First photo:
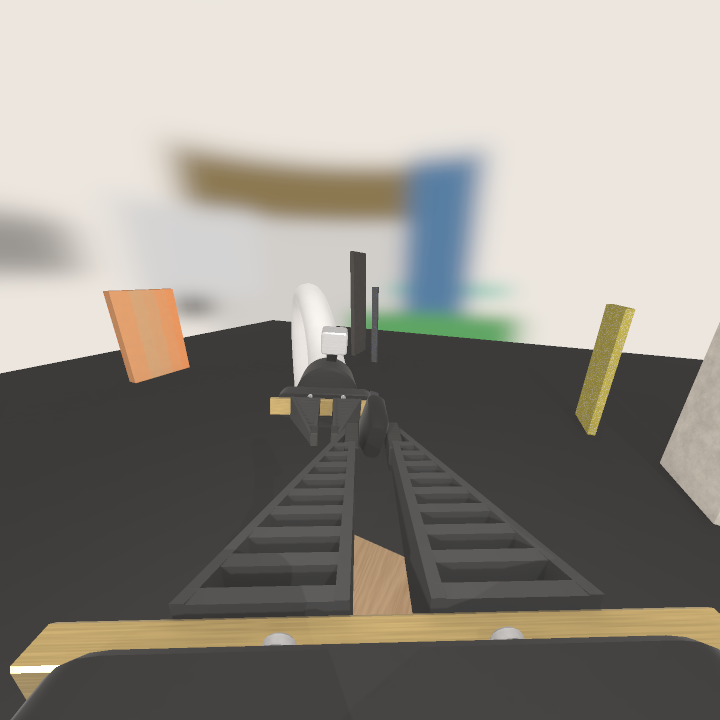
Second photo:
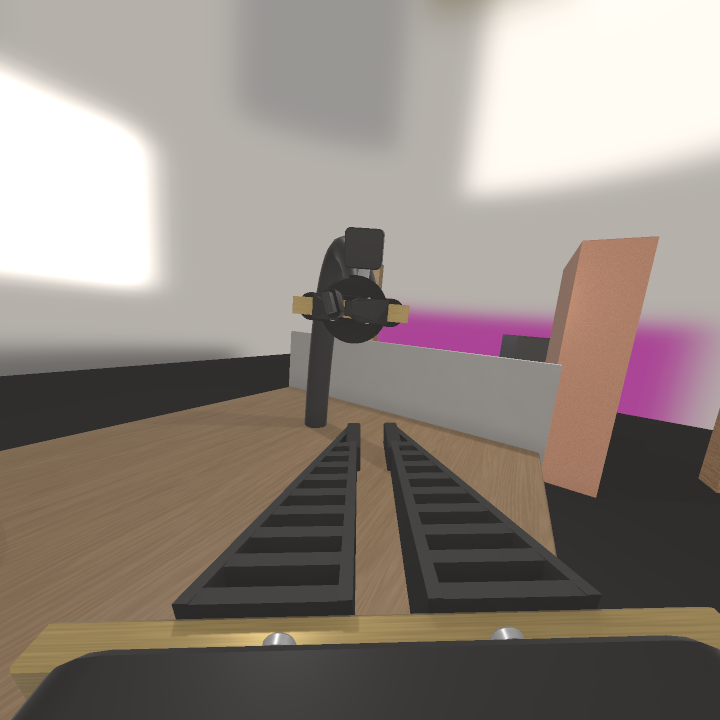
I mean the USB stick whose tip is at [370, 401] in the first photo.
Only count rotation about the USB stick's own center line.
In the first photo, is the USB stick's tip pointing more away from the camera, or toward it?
Away
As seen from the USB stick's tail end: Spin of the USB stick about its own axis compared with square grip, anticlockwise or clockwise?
Clockwise
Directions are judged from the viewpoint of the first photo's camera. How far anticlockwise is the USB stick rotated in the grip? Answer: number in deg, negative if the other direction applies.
-18.2
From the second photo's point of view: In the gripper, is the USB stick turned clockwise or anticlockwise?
Anticlockwise
